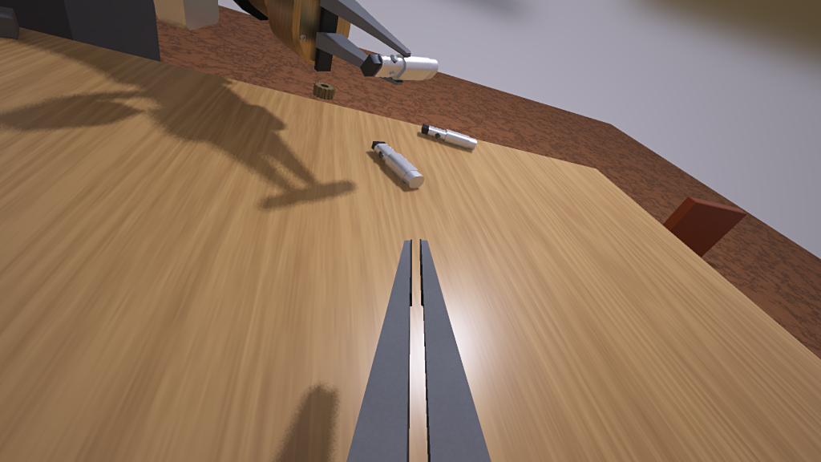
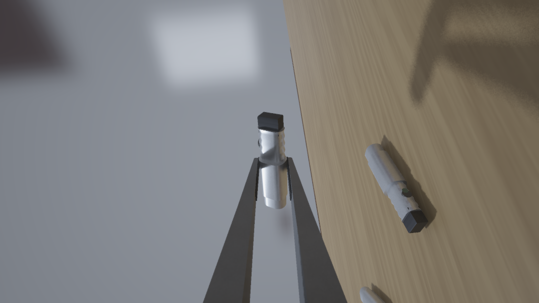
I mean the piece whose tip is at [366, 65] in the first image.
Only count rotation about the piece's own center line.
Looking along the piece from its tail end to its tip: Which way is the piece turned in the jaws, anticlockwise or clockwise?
Anticlockwise
